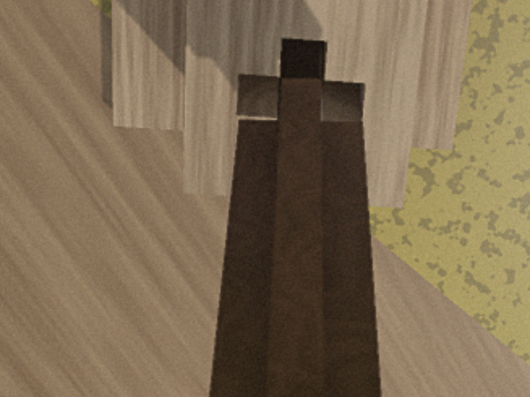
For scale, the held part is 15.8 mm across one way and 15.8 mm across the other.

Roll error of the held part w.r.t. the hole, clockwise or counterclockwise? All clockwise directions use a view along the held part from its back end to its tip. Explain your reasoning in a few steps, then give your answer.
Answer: Across its tip, its midline runs from (238, 137) to (362, 139)
Matched to the hole, that would run from (239, 134) to (362, 143)
So it's rolled about 3° counterclockwise
Answer: Counterclockwise

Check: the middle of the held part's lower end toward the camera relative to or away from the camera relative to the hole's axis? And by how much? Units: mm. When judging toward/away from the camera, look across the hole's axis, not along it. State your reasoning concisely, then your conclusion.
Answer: Tip at (300, 138), hole at (300, 99)
Gap along the axis ≈ 11.7 mm
Pushed straight in, it lands at (301, 97)
Its miss has a component of 2.2 px toward the camera
Scale that way ≈ 6.89 px/mm
Offset = 2.2 / 6.89 = 0.3 mm
Answer: 0.3 mm toward

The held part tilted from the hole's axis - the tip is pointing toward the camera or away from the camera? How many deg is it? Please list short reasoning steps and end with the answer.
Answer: Tip at (300, 138)
50 mm back along its center line: (297, 321)
If it were straight, that would be at (295, 364)
The difference has a component of 42.1 px toward the camera
At about 7.99 px/mm, that's 42.1 / 7.99 = 5.3 mm
Its back end leans asin(5.3 / 50) = 6° that way, so its tip points away from the camera
Answer: 6° away

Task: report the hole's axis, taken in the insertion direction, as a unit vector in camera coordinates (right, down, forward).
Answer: [-0.02, -0.64, 0.77]

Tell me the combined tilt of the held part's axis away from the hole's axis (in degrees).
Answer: 6
